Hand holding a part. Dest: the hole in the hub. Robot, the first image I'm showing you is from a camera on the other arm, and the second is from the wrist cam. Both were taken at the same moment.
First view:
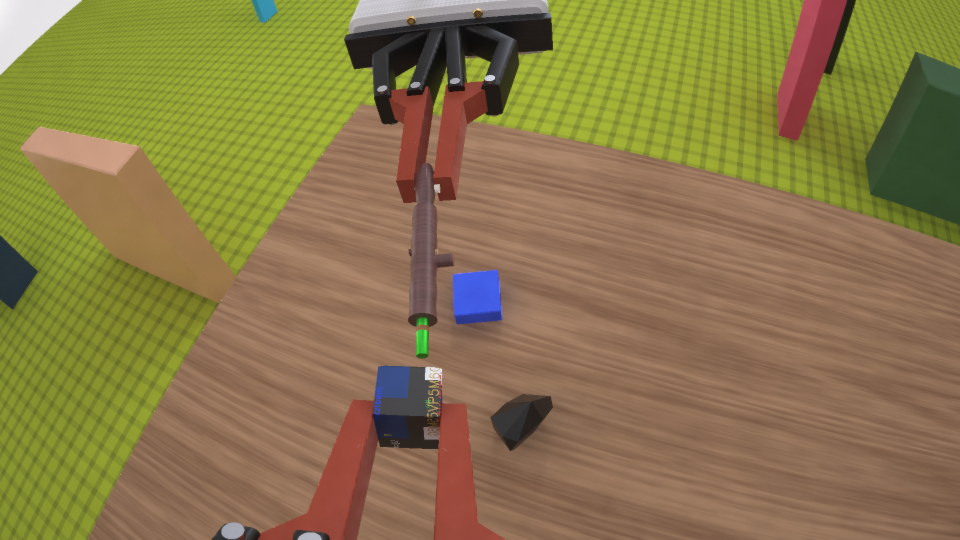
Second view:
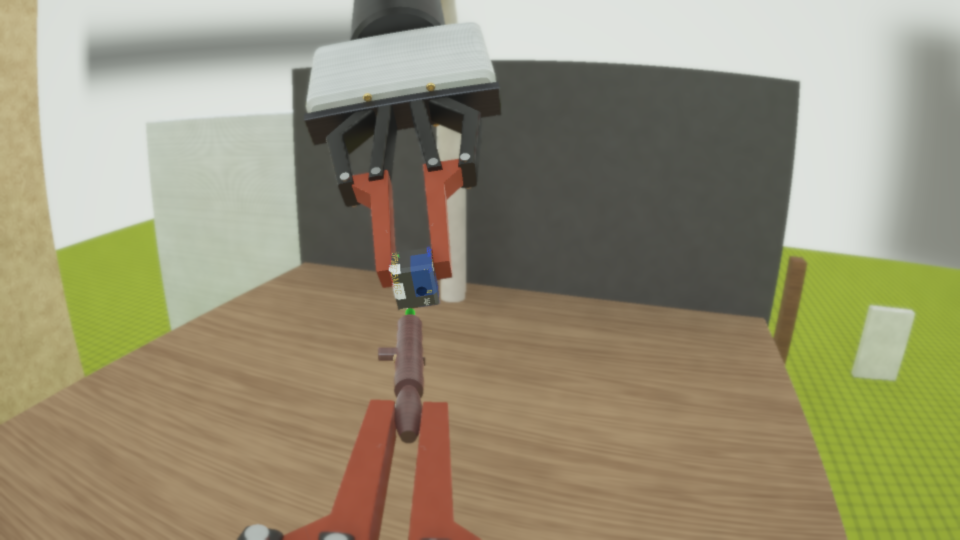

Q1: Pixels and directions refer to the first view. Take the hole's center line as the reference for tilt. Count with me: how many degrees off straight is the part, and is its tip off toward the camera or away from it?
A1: 9 degrees, away from the camera.
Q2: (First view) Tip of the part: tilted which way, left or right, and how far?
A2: 3° to the right
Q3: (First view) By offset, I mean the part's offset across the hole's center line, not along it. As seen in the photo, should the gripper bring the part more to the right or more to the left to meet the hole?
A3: It should bring it more to the left.
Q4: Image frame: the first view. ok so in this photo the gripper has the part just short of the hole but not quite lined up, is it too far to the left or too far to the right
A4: too far to the right
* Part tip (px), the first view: (422, 355)
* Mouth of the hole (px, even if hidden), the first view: (403, 384)
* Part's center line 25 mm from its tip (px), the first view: (423, 285)
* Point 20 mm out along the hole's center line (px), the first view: (408, 329)
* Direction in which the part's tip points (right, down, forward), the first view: [0.03, 0.81, -0.58]
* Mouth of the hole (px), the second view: (421, 291)
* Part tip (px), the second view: (410, 312)
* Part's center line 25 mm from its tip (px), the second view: (409, 341)
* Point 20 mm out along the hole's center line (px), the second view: (421, 319)
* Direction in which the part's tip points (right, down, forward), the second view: [-0.09, -0.31, 0.95]
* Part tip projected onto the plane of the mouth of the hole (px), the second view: (410, 296)
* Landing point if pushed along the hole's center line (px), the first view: (420, 388)
